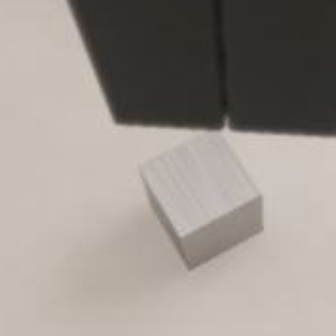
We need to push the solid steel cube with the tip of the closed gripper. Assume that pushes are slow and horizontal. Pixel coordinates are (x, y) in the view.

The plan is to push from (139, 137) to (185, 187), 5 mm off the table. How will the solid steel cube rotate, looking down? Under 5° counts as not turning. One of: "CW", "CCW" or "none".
none
